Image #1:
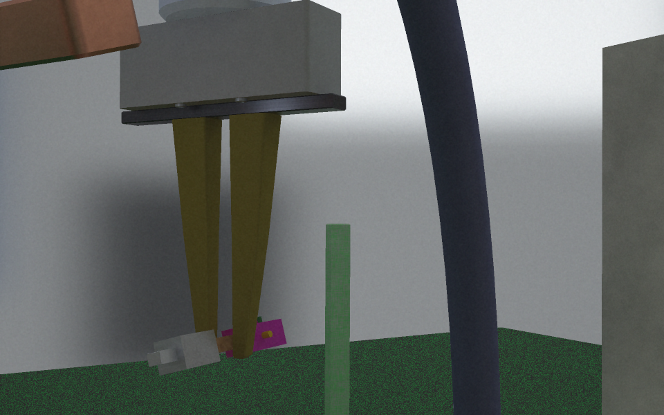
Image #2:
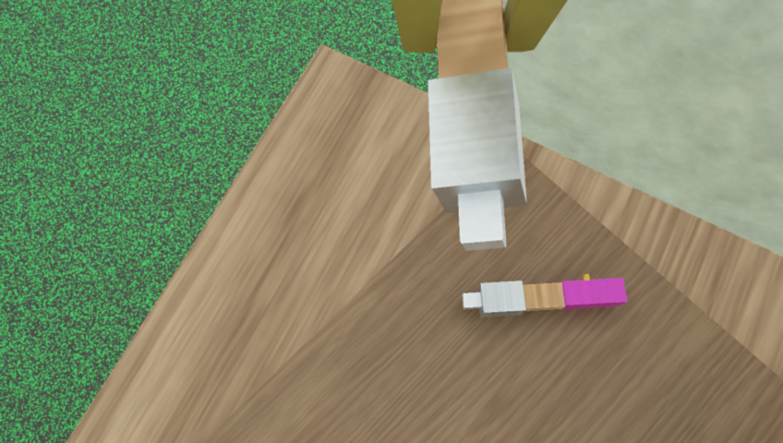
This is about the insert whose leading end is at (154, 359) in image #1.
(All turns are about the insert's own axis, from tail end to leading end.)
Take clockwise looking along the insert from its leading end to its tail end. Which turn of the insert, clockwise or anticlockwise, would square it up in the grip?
Clockwise
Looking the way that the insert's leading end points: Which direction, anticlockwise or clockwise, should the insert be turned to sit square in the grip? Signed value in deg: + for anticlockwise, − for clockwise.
+16
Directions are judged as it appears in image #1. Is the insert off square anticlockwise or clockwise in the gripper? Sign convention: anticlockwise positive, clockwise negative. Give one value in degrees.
+16
